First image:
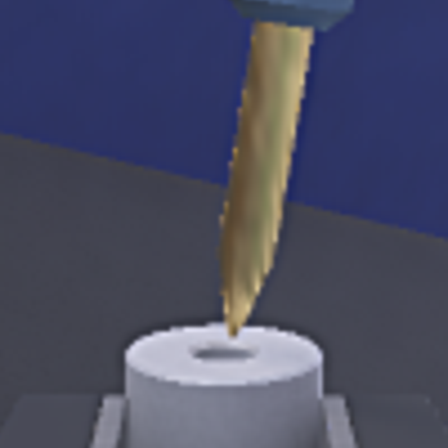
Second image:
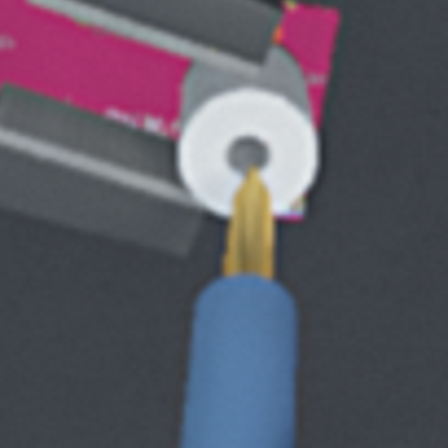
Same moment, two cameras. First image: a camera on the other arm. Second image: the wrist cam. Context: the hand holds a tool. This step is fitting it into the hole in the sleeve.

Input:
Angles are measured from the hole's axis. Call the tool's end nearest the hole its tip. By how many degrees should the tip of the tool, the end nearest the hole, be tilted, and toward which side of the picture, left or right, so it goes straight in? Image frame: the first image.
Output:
8.9° to the right
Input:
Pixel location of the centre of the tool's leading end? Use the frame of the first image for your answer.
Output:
x=232, y=337
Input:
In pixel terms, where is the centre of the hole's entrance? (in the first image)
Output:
x=223, y=350
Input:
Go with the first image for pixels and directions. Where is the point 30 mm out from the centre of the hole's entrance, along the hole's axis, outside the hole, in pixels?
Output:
x=224, y=41
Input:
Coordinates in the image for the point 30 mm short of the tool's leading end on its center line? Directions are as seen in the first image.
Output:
x=282, y=33
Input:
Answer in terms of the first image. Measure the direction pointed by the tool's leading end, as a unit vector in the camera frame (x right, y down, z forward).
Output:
[-0.16, 0.96, 0.23]
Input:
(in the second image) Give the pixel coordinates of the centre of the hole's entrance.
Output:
x=248, y=157
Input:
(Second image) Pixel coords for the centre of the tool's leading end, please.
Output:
x=254, y=167
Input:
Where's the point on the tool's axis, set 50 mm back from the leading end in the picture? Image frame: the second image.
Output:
x=240, y=410
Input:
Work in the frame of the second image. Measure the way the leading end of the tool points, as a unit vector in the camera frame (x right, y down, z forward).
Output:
[0.04, -0.61, 0.79]
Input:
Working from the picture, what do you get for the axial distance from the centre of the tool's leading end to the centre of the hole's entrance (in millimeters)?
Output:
1.0 mm
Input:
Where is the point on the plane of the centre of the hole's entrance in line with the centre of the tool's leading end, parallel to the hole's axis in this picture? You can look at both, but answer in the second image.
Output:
x=254, y=164
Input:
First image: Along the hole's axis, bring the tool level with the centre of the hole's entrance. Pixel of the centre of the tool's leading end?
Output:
x=232, y=347
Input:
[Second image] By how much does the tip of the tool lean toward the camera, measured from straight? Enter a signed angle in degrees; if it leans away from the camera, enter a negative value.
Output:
8.0°
